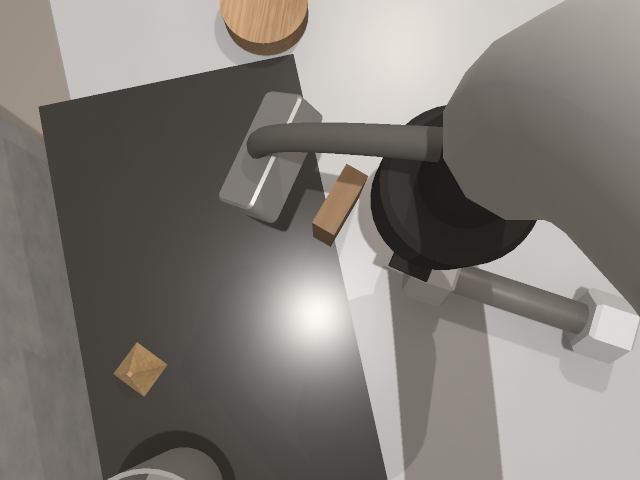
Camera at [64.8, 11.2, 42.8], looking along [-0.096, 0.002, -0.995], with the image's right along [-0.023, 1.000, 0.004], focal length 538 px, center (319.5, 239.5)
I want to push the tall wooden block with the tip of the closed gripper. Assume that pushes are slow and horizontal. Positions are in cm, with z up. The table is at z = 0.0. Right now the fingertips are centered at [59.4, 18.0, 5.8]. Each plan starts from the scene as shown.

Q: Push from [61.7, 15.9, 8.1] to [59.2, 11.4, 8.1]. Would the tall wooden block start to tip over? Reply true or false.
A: true

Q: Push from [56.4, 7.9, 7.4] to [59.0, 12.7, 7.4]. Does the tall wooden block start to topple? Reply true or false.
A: true
